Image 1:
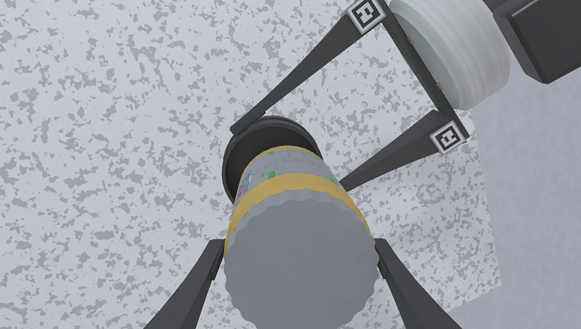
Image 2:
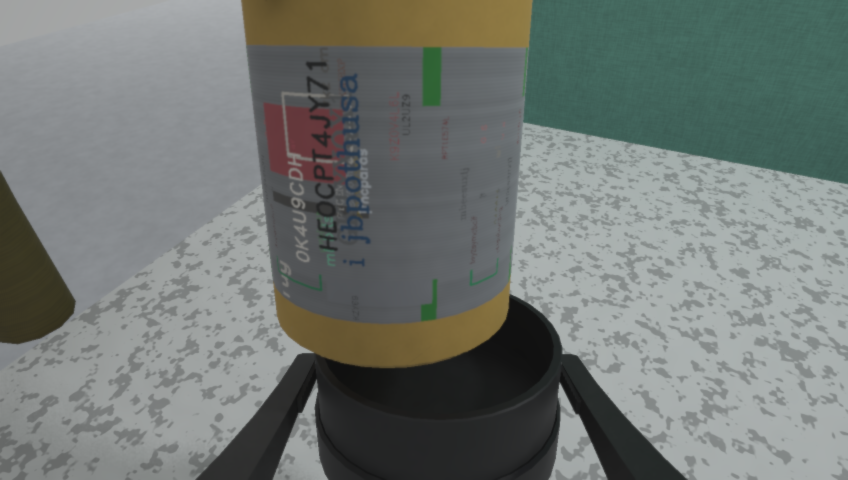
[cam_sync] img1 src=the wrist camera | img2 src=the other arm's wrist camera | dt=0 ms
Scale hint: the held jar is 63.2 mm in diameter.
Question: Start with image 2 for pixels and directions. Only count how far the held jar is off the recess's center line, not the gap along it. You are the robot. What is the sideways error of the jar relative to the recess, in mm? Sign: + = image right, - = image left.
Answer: -12.3 mm

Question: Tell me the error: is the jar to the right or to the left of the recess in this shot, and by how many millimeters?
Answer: To the left, 12.3 millimeters
